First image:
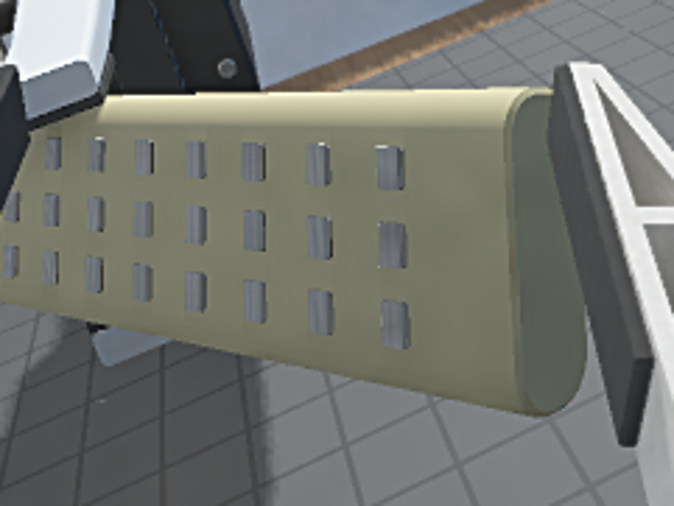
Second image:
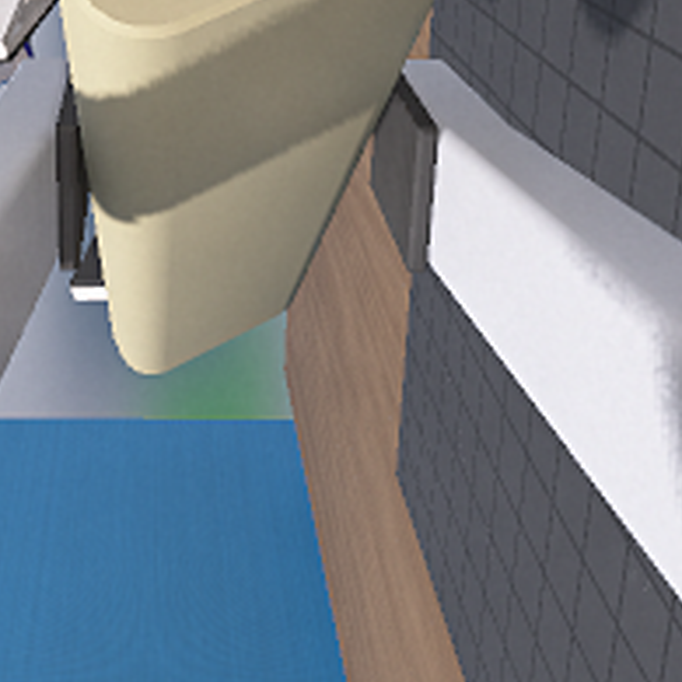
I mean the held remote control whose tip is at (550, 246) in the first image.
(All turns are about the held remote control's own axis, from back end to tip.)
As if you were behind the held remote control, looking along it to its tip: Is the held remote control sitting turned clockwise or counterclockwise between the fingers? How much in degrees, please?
26 degrees counterclockwise

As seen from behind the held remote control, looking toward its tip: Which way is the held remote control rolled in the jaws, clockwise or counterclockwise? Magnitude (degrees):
26 degrees counterclockwise

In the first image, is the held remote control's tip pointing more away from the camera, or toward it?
Toward
